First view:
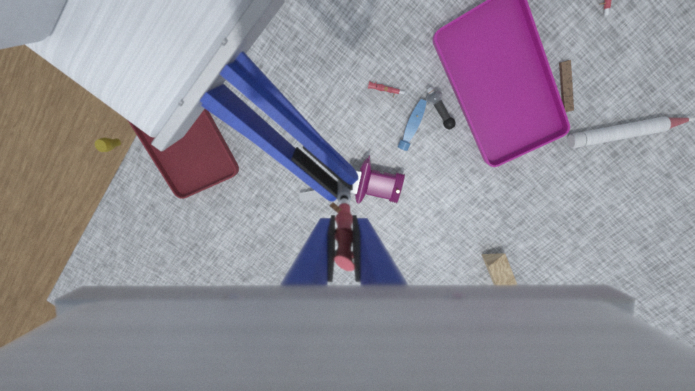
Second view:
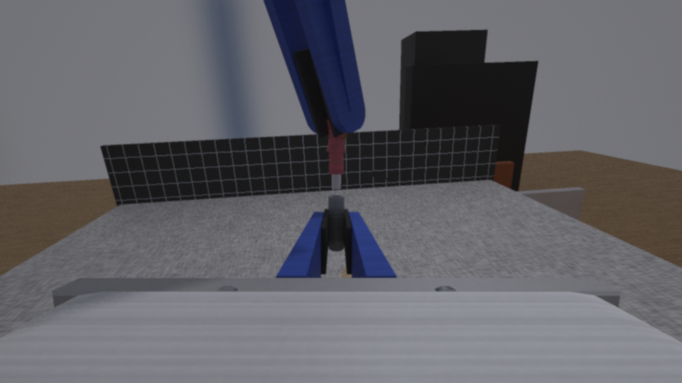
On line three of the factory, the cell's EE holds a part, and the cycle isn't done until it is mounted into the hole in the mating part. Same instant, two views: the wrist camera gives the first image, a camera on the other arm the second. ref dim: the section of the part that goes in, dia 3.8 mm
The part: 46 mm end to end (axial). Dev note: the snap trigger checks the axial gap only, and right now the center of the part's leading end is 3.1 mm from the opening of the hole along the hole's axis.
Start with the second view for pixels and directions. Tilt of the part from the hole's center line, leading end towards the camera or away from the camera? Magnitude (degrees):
0 degrees
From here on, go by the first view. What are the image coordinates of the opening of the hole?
(344, 198)
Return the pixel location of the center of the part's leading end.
(344, 201)
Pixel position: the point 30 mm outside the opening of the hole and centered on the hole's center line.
(344, 233)
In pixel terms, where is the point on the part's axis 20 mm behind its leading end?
(344, 223)
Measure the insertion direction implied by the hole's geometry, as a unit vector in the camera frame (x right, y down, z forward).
[0.00, -0.48, 0.88]
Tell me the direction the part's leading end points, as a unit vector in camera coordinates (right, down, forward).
[0.00, -0.48, 0.88]
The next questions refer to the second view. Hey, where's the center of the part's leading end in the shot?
(336, 188)
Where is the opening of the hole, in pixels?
(336, 195)
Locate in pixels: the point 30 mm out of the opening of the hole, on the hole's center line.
(336, 125)
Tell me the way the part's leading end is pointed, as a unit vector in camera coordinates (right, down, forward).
[0.00, 0.99, 0.13]
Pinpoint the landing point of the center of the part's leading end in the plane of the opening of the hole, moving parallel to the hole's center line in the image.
(336, 195)
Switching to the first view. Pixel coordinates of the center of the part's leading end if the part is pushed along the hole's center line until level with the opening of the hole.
(344, 198)
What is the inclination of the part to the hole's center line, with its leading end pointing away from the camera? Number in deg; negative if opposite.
0
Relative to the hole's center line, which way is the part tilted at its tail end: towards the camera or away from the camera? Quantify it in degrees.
0 degrees
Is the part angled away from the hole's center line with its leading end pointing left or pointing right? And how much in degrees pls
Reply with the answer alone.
0 degrees
